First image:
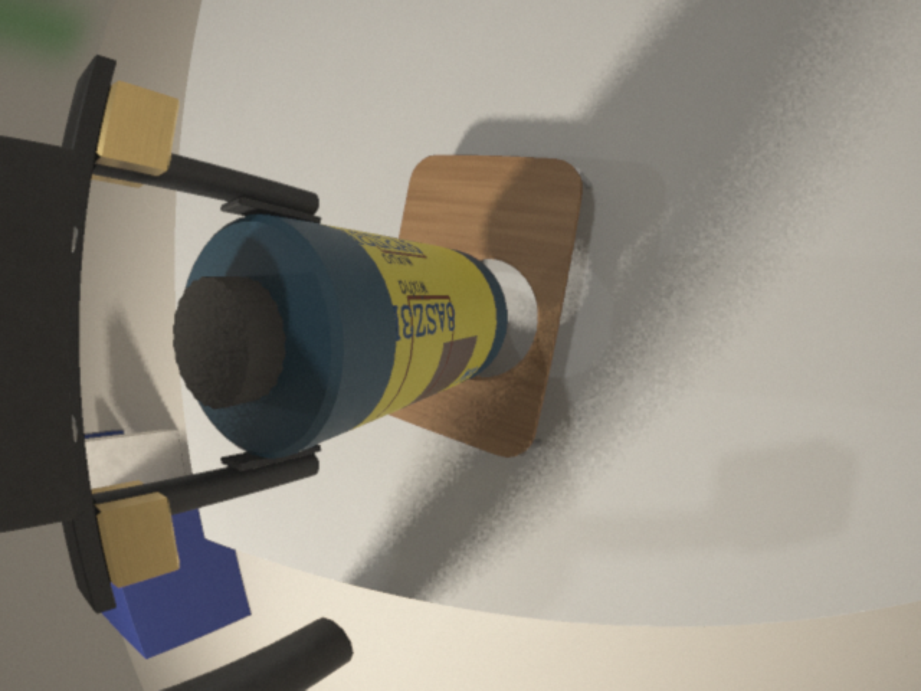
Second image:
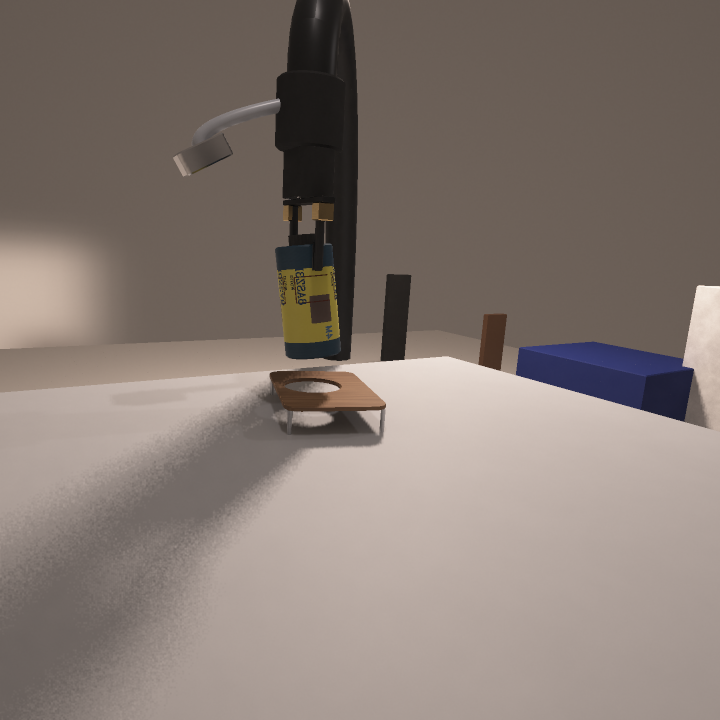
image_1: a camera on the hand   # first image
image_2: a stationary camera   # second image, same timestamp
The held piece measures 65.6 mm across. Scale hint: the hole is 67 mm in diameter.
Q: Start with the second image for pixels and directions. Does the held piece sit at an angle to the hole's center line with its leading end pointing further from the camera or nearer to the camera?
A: Nearer
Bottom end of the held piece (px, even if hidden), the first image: (445, 316)
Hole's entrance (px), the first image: (480, 317)
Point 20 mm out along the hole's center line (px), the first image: (462, 316)
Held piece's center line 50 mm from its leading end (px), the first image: (391, 322)
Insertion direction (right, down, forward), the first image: [0.51, 0.00, 0.86]
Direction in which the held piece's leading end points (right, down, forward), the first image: [0.40, -0.08, 0.91]
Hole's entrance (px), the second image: (312, 384)
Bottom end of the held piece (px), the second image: (313, 354)
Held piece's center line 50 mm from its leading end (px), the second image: (309, 312)
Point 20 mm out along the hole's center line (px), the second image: (313, 368)
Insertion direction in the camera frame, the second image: [-0.06, 0.98, 0.20]
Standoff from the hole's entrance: 37.4 mm
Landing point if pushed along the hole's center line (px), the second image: (312, 384)
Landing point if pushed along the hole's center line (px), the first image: (480, 318)
